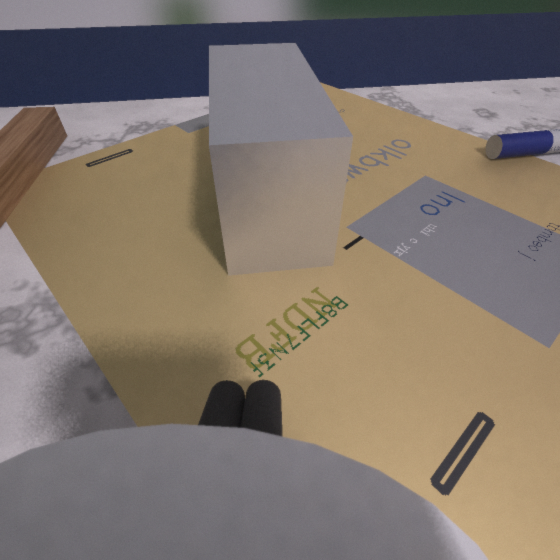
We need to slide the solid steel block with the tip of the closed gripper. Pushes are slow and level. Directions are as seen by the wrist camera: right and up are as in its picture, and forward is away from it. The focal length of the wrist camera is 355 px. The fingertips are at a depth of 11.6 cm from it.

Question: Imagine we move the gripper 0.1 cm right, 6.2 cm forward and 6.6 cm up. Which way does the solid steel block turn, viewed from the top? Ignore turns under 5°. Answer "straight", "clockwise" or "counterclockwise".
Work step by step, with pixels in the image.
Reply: The push goes from (245, 402) to (259, 228).
In the image, it goes mostly up.
The center of mass is at (265, 145). Projected to the push's height, it's at (266, 178).
The push's line passes through the center of mass.
Pushing up, through the center of mass, slides it with almost no turn.
Answer: straight

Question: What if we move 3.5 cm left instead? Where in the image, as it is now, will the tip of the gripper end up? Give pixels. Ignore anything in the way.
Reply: (138, 402)

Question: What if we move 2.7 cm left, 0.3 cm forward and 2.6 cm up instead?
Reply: (165, 322)
